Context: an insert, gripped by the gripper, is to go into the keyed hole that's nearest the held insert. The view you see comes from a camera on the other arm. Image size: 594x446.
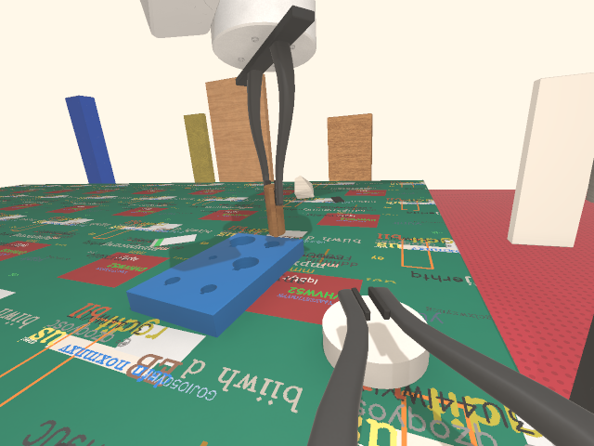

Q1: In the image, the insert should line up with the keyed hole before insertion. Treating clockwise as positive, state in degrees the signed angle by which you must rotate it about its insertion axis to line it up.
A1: +23.0°
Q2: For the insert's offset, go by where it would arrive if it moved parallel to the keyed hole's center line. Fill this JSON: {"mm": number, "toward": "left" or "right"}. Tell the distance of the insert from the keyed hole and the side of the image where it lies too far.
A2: {"mm": 5, "toward": "right"}
